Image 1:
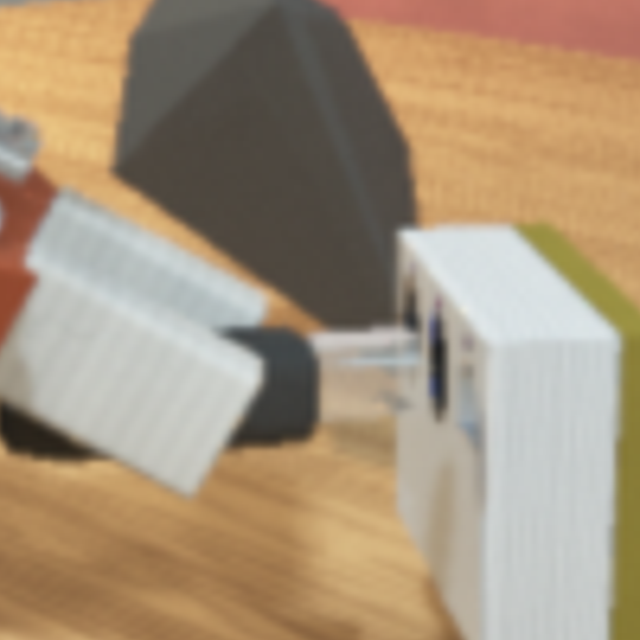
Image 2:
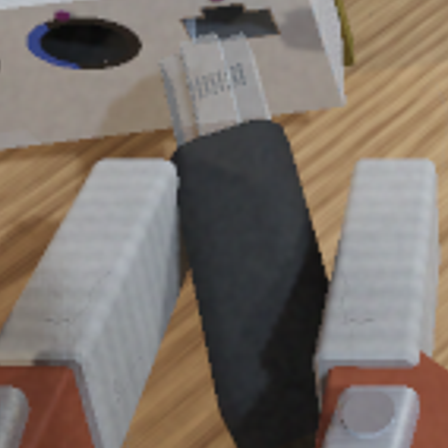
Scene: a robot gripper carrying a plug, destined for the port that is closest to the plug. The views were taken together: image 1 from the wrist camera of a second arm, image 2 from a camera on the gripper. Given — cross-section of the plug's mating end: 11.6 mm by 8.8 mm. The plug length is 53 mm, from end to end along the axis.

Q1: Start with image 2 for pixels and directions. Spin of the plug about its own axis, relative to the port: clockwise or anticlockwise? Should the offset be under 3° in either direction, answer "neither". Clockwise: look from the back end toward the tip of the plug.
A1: neither
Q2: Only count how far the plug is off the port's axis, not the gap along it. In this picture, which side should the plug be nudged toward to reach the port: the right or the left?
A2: It should be nudged toward the right.
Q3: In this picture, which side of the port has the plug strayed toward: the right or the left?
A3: It has strayed toward the left.
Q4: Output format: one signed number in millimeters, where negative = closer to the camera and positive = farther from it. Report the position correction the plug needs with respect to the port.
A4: 3.2
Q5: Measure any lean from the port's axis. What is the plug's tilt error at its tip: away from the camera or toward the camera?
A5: The tip is off by 5.3° away from the camera.
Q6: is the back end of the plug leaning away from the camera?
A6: no
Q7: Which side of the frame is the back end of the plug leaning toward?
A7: Right
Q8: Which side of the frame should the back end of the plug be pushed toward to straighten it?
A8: Left
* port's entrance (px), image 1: (467, 408)
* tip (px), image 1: (411, 376)
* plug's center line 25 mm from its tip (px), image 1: (223, 389)
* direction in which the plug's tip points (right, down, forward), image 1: [0.90, -0.11, 0.42]
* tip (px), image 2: (207, 57)
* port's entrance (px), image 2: (231, 26)
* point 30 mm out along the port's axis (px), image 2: (228, 229)
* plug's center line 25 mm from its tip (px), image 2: (247, 221)
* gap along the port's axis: 6.7 mm
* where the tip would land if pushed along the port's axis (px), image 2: (208, 15)
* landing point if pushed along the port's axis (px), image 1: (464, 374)
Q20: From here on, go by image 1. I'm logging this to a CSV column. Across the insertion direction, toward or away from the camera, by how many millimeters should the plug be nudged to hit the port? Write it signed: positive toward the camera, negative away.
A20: 1.1
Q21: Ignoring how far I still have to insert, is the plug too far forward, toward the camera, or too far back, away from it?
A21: It's too far back.
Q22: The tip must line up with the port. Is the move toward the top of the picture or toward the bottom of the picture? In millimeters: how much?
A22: 4.4 mm down
